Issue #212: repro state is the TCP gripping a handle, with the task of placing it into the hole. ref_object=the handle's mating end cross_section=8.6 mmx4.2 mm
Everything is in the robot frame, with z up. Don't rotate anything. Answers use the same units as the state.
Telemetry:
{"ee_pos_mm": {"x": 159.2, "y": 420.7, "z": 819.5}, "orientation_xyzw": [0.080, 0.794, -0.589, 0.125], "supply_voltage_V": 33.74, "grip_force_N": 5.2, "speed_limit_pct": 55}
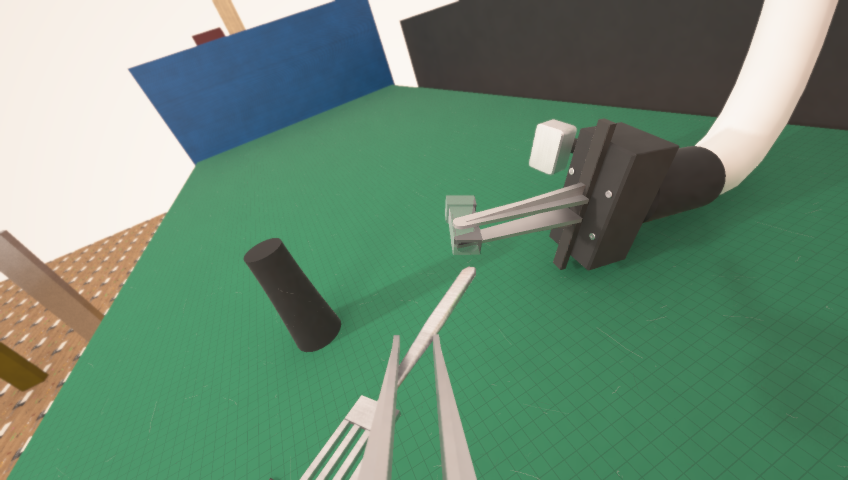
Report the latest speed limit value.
55%

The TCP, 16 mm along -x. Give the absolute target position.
{"x": 143.2, "y": 420.7, "z": 819.5}
